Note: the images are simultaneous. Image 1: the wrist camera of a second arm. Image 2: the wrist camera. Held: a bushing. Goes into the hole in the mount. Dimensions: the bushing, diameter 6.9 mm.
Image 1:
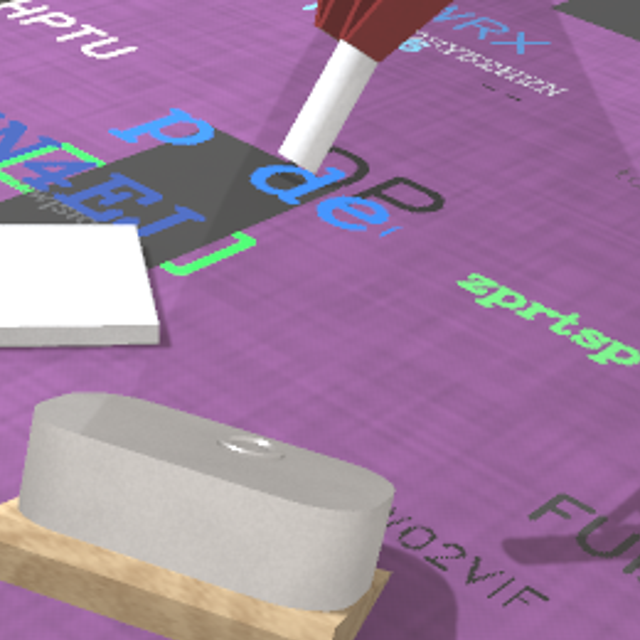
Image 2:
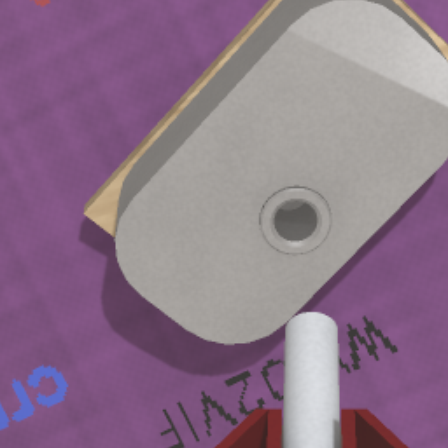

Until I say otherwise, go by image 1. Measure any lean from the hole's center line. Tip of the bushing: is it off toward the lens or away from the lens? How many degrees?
Toward the lens, 2°

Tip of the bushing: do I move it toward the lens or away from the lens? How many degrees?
Away from the lens, 2°

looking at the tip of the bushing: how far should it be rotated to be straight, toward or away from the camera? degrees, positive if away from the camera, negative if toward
+2°

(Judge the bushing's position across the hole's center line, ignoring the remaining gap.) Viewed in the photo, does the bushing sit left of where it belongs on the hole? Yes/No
Yes

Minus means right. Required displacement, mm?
-2.7 mm

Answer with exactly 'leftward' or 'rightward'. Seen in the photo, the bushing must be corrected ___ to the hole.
rightward

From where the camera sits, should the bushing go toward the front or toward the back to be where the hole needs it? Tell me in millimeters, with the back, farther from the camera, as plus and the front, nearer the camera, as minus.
+3.6 mm

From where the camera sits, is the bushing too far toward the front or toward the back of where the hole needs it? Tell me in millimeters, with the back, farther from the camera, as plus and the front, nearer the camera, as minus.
-3.6 mm

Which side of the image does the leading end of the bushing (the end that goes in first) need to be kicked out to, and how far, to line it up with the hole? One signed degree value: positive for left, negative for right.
-17°

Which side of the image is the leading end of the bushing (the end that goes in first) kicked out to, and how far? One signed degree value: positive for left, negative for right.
17°

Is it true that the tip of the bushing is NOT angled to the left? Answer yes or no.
no
